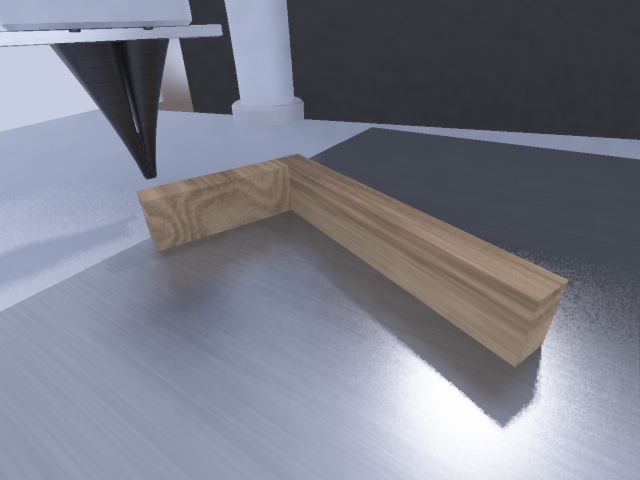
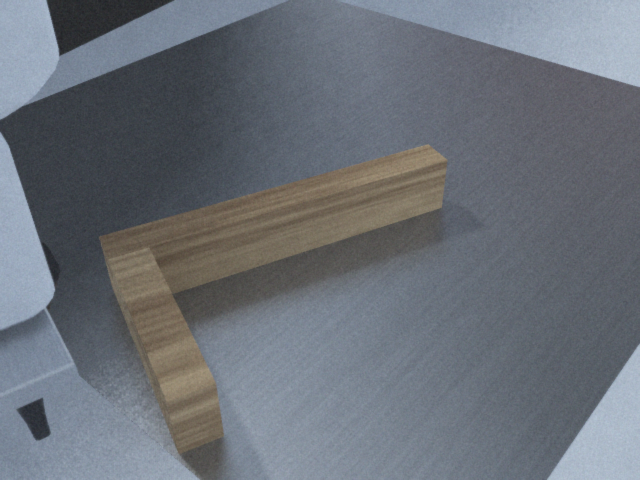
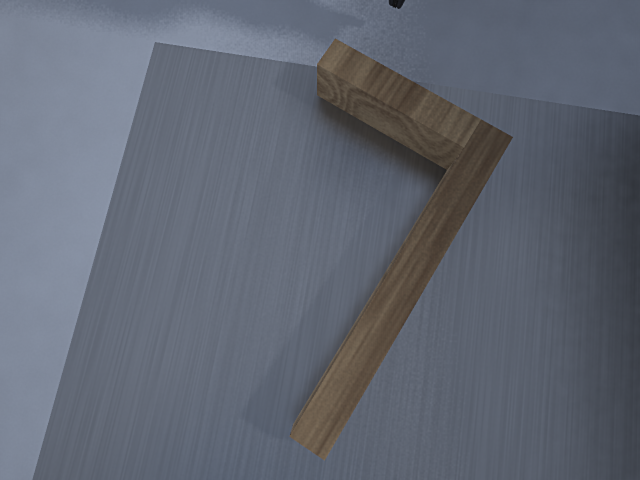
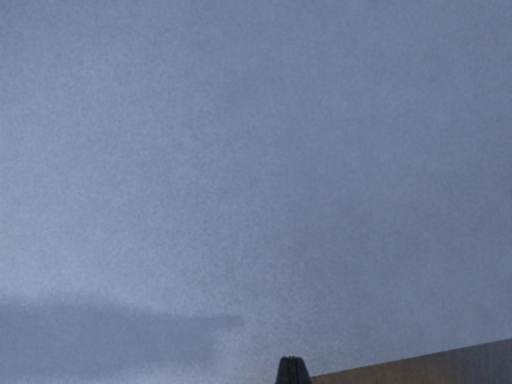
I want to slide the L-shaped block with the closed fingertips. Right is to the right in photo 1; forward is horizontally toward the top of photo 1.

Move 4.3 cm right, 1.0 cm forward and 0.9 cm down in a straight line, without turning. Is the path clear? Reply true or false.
true
